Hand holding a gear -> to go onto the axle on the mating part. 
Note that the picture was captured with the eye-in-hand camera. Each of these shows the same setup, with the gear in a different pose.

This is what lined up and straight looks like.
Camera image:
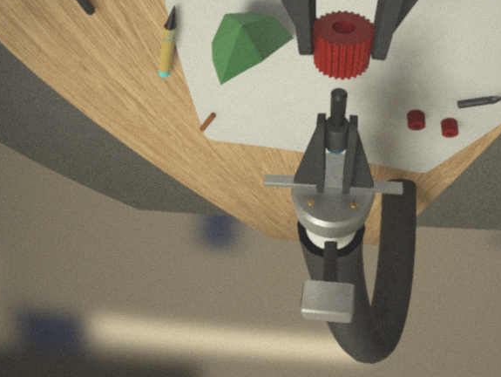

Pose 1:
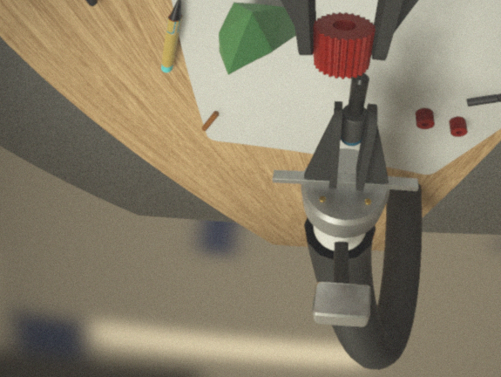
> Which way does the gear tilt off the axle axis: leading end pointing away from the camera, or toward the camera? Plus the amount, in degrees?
7 degrees toward

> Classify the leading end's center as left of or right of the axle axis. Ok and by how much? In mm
9.2 mm left

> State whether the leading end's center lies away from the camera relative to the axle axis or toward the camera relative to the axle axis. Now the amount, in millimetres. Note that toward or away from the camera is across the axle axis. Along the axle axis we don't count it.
3.6 mm toward

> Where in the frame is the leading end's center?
(341, 61)

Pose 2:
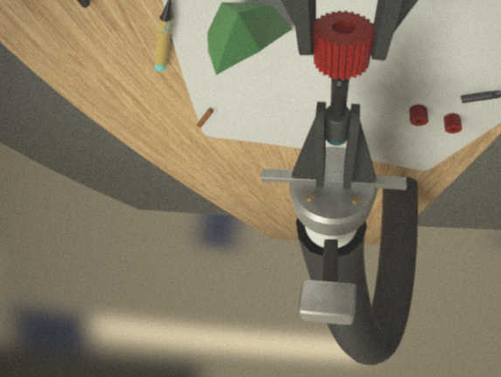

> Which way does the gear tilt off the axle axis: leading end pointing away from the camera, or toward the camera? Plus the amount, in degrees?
0 degrees

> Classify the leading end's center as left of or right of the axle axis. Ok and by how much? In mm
0.0 mm

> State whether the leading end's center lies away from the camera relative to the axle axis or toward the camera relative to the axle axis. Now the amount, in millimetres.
0.1 mm toward

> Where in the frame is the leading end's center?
(341, 60)

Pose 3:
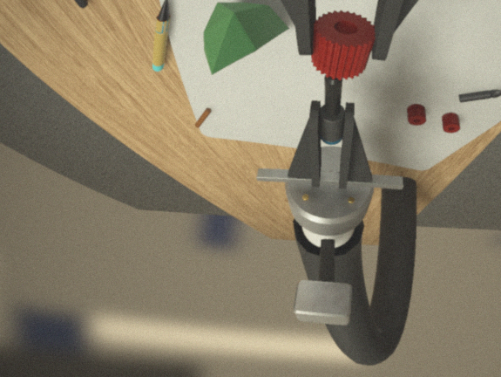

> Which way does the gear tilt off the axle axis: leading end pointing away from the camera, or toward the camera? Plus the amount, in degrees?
0 degrees

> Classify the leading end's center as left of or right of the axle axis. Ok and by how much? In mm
2.0 mm right

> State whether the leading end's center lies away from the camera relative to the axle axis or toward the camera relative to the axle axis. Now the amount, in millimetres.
0.1 mm toward

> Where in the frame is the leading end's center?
(339, 59)

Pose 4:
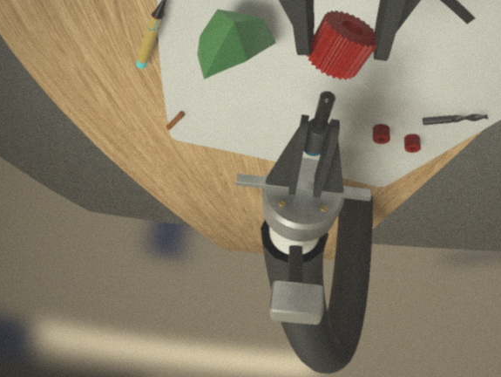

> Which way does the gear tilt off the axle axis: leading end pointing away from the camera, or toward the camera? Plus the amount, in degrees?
6 degrees toward

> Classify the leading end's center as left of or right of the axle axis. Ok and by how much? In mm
2.8 mm left

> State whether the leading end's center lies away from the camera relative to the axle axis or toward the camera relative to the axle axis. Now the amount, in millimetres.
7.4 mm toward

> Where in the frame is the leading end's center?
(332, 60)

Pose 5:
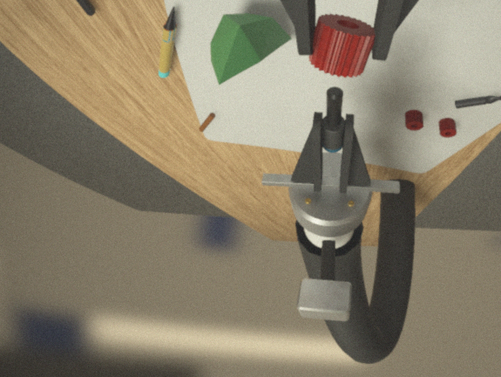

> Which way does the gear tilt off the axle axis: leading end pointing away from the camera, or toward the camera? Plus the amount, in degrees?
18 degrees toward

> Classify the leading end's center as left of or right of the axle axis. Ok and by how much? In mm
0.2 mm right

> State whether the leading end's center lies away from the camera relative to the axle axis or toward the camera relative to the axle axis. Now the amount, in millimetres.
4.1 mm toward

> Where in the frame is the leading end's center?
(336, 63)

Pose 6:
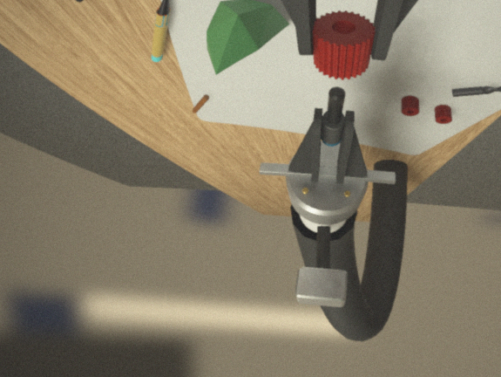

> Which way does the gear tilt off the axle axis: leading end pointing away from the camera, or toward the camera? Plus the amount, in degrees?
5 degrees toward

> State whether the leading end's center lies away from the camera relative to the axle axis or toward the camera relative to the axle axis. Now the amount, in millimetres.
1.5 mm away

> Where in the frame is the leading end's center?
(341, 60)

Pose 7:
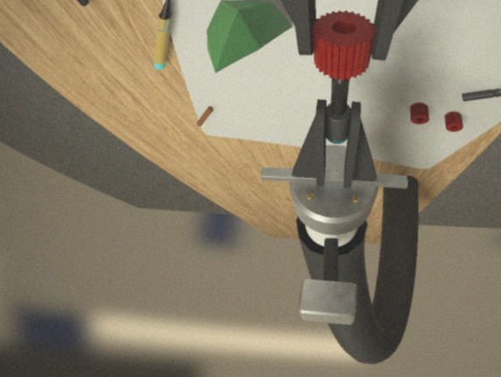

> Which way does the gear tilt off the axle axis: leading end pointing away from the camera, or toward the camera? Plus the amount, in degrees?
0 degrees

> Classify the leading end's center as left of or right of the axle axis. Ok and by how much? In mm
0.0 mm

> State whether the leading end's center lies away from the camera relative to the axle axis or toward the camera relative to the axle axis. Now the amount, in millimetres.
0.1 mm away

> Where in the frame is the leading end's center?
(341, 60)
